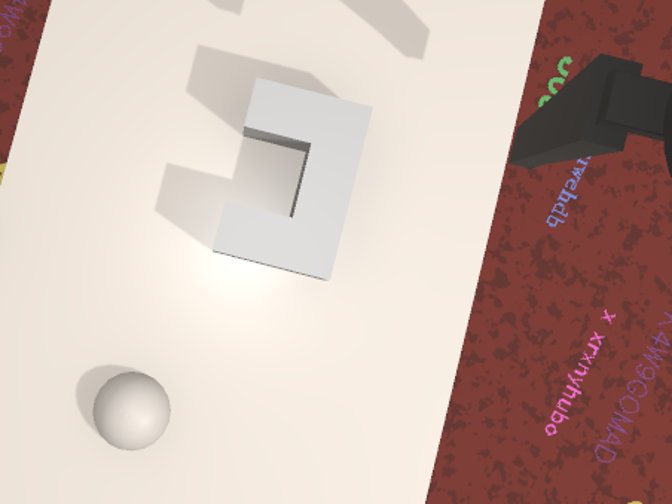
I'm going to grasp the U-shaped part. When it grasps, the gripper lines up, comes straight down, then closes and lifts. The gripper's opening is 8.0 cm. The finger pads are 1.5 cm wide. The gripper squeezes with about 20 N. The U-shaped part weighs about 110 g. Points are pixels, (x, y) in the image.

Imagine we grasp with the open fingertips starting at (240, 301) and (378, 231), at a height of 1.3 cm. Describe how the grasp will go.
It slips out as the fingers close.
